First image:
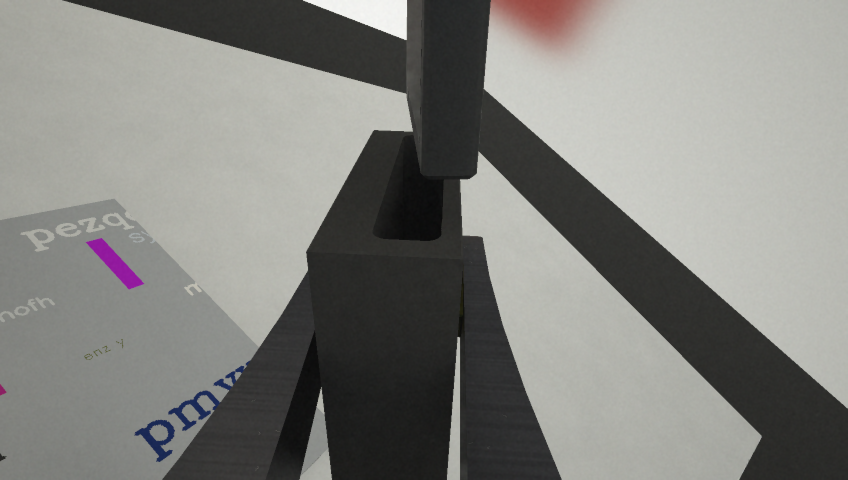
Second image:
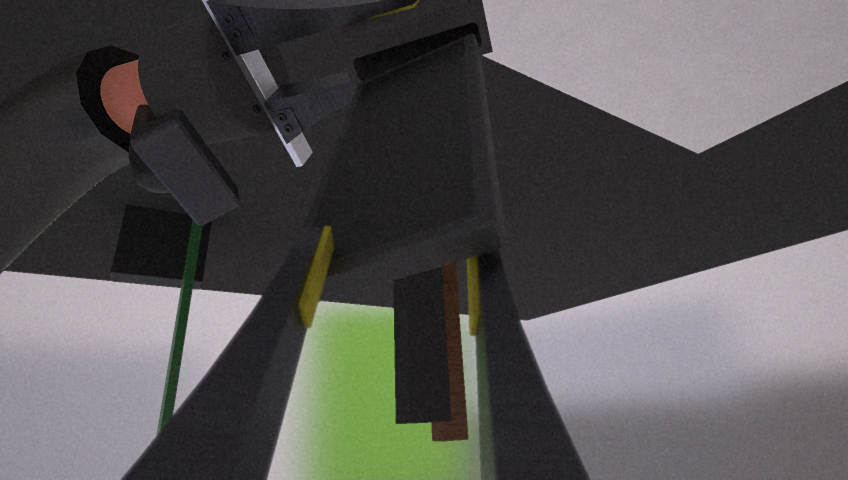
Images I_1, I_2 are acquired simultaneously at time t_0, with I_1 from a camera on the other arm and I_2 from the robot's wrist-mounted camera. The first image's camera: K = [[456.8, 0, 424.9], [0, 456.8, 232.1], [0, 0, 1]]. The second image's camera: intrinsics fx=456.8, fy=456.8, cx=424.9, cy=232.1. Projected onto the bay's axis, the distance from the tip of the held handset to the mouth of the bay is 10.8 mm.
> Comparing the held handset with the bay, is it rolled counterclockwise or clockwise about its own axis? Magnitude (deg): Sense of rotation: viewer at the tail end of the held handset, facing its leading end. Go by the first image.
Counterclockwise, 7°
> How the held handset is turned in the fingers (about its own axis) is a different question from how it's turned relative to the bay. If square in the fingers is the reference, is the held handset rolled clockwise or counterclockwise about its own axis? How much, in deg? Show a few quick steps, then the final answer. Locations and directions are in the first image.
Across its leading end, its midline runs from (416, 130) to (449, 130)
Square in the fingers, that would run from (417, 128) to (448, 132)
So it's rolled about 26° counterclockwise
Answer: Counterclockwise, 26°
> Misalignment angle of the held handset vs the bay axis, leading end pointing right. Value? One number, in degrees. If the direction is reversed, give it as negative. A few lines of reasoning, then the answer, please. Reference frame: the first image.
Leading end at (432, 130)
20 mm back along its center line: (435, 35)
If it were straight, that would be at (436, 35)
The difference has a component of 0.3 px left
At about 4.82 px/mm, that's 0.3 / 4.82 = 0.1 mm
Its tail end leans asin(0.1 / 20) = 0° that way
Answer: 0
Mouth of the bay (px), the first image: (417, 174)
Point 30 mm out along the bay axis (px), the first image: (420, 38)
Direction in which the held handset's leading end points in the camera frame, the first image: [-0.02, 0.88, 0.48]
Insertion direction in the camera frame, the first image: [-0.03, 0.88, 0.47]
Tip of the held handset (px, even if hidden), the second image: (417, 67)
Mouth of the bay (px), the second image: (416, 53)
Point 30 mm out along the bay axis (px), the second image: (412, 76)
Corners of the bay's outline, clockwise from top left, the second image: (351, 59), (477, 20), (482, 47), (360, 83)
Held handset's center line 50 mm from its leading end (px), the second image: (409, 114)
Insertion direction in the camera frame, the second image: [0.04, -0.65, 0.76]
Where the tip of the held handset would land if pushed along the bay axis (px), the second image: (418, 59)
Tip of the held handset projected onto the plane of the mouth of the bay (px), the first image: (431, 174)
